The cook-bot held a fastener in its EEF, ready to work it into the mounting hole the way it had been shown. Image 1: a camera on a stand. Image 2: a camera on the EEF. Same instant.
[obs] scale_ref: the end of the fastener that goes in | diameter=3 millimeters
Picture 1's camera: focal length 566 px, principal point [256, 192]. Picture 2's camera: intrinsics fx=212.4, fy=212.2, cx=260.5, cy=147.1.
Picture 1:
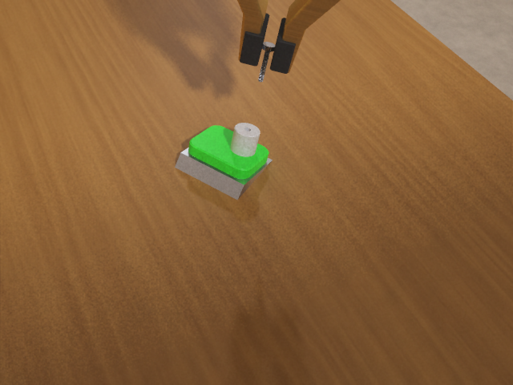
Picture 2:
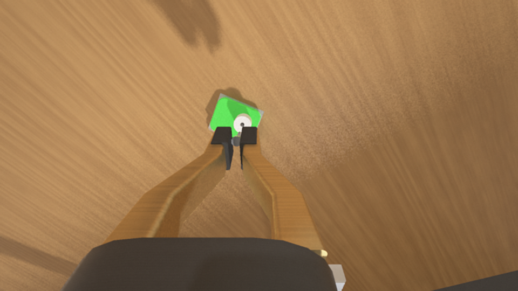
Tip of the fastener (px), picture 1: [260, 81]
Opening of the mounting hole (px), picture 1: [247, 129]
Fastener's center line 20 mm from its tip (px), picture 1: [268, 48]
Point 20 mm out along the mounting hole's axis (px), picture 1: [254, 100]
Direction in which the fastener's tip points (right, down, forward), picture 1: [-0.21, 0.78, 0.59]
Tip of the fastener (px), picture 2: [239, 133]
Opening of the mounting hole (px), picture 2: [242, 124]
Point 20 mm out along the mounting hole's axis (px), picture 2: [240, 129]
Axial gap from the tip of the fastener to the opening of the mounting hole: 33.1 mm
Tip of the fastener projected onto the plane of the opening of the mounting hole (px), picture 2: [243, 124]
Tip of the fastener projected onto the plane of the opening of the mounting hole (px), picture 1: [249, 129]
